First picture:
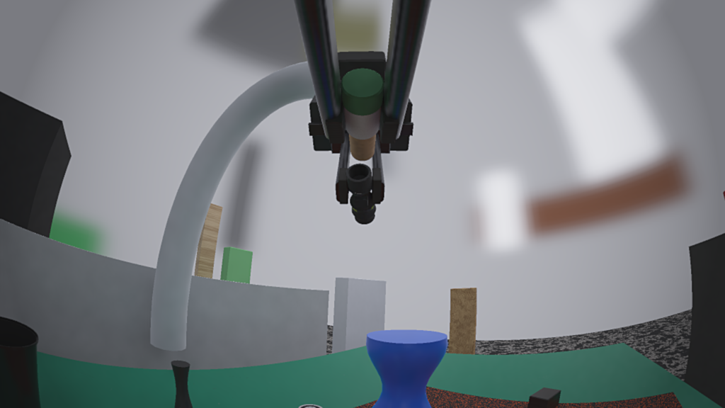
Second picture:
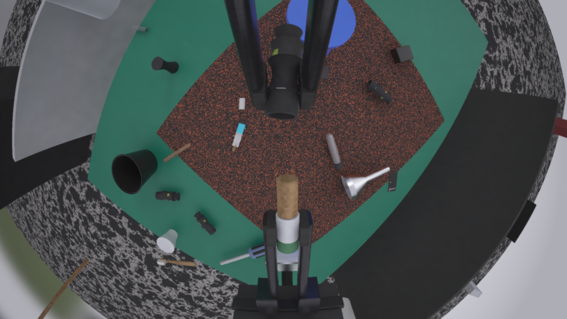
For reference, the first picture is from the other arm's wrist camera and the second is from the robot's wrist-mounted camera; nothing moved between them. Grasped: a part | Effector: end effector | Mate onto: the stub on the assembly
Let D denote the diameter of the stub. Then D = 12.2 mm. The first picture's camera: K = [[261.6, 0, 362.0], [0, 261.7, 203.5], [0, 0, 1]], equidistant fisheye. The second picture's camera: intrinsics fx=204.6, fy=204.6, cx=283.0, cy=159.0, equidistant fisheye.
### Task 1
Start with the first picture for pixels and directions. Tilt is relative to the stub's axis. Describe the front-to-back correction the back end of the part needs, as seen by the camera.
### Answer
Leaning away from the camera
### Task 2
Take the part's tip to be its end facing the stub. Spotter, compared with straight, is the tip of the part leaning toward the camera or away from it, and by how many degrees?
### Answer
Away from the camera, 21°
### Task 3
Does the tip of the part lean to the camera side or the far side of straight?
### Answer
It leans to the far side, by 21°.
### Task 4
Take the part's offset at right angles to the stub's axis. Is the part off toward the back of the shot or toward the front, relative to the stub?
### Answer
Toward the back
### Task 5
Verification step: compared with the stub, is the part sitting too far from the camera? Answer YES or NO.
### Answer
YES
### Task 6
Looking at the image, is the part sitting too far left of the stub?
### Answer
Yes
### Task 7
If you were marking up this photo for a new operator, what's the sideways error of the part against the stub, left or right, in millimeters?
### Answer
Left, 2.4 mm
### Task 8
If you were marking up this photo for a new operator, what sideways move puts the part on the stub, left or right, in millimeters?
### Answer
Right, 2.4 mm
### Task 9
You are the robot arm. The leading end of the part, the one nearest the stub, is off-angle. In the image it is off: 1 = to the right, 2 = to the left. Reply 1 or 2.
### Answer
2
